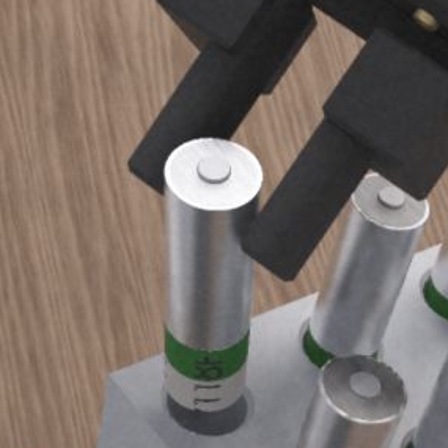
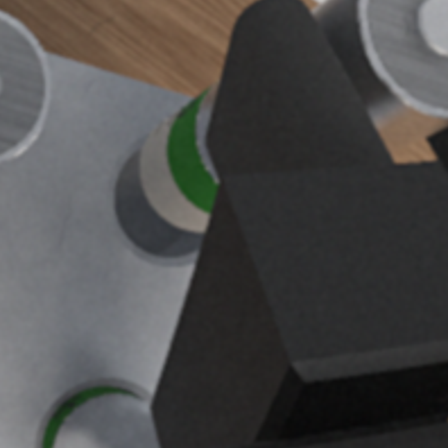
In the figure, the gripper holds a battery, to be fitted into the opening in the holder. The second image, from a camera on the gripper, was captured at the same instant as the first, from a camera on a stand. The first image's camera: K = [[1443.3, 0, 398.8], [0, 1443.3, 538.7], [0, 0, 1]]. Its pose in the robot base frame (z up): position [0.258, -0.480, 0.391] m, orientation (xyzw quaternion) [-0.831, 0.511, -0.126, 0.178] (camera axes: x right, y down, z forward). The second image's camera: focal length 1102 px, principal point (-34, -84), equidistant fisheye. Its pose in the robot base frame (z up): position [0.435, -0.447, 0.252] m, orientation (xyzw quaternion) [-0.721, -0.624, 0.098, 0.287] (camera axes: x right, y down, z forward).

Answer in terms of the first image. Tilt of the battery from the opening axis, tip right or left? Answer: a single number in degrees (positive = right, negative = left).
6
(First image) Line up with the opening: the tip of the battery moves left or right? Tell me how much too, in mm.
1.8 mm right
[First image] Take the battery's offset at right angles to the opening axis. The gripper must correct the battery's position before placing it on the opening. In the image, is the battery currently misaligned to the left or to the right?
To the left
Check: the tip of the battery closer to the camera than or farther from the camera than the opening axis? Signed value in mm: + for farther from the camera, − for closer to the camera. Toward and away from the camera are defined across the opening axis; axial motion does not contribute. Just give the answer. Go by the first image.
-3.1
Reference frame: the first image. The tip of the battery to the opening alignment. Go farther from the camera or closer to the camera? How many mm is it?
3.1 mm farther
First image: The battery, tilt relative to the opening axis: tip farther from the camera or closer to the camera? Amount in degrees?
7° farther
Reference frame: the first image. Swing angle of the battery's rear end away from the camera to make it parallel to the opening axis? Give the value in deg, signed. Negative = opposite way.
7
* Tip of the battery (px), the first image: (204, 379)
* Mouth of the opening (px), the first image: (208, 400)
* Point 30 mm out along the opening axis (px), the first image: (230, 310)
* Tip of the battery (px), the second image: (196, 171)
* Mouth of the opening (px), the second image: (174, 197)
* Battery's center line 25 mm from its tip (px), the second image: (268, 130)
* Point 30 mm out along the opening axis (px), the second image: (247, 190)
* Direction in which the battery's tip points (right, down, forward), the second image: [-0.18, 0.42, 0.89]
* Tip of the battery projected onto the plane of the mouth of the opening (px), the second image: (175, 175)
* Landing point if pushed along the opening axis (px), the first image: (198, 407)
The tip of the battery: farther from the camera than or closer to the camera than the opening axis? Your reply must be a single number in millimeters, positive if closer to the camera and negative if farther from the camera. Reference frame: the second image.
-0.5
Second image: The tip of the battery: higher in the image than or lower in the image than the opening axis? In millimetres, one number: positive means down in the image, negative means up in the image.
-3.6
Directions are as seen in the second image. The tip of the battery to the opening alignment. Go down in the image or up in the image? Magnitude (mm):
3.6 mm down
